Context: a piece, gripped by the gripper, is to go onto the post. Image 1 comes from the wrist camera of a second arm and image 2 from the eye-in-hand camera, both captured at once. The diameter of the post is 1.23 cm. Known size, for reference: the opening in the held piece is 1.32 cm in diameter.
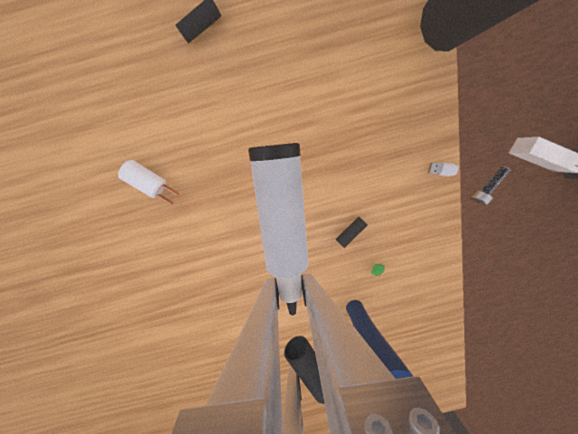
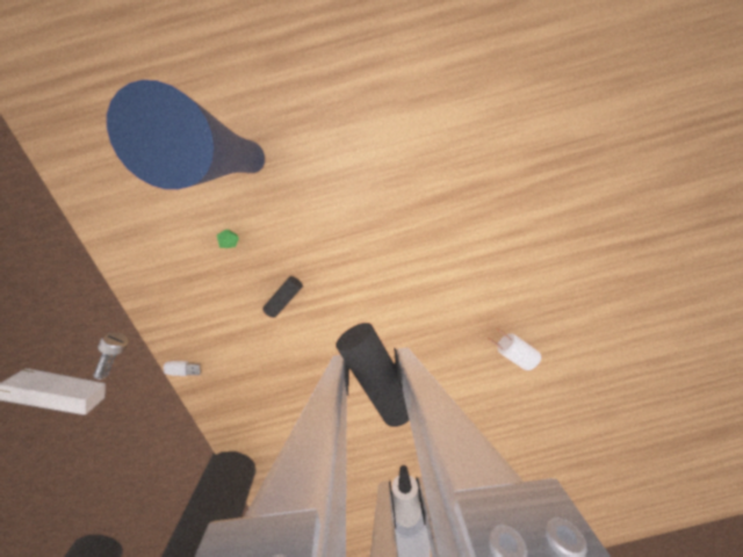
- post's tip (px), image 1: x=292, y=312
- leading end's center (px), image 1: x=295, y=347
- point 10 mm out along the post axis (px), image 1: x=294, y=328
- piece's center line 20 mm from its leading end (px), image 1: x=311, y=369
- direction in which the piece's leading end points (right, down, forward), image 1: [-0.46, -0.83, -0.30]
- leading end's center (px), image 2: x=399, y=410
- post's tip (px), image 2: x=403, y=468
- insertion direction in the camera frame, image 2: [0.09, 0.94, 0.32]
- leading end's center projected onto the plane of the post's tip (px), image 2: x=403, y=460
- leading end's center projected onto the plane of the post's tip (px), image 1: x=291, y=307
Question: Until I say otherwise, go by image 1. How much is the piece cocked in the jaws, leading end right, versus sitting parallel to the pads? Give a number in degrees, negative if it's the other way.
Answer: -22.0
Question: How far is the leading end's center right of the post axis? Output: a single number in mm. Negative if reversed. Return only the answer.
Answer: -1
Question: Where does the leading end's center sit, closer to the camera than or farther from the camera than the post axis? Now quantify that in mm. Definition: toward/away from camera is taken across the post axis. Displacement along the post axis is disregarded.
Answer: 4 mm farther
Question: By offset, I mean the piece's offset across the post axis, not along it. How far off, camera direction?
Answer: 4 mm too far from the camera.
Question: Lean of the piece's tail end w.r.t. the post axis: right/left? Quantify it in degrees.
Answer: 22.0 degrees right
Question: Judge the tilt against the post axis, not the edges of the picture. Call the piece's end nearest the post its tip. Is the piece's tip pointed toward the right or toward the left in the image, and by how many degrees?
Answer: Toward the left, 22.0°
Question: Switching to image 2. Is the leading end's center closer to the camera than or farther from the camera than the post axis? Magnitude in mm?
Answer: 4 mm farther
